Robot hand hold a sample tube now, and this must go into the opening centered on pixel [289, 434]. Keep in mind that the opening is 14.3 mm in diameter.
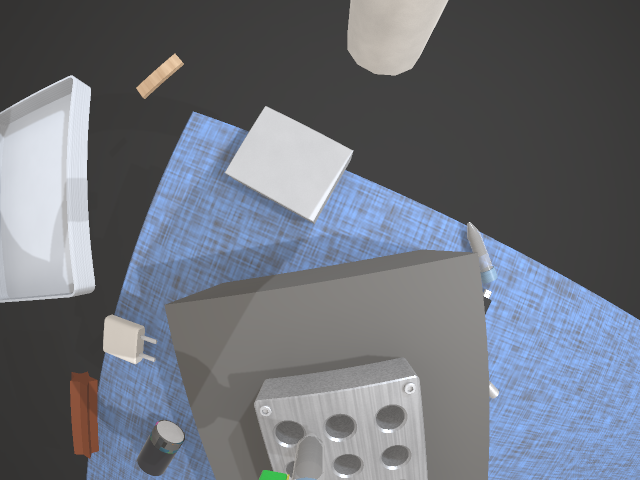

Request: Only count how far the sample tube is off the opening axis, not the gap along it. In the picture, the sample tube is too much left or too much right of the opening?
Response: Too much right
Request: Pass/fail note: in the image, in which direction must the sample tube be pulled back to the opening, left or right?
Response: Left
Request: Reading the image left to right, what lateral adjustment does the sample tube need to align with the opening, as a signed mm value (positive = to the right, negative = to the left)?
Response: -10.8 mm
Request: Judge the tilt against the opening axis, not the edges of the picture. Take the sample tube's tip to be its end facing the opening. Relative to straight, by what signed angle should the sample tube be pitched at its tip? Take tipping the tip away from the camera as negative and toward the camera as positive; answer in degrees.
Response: +3°
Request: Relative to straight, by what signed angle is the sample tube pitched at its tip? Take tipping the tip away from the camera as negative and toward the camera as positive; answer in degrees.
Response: -3°
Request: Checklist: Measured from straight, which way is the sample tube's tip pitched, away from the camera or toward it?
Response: The tip is pitched 3° away from the camera.
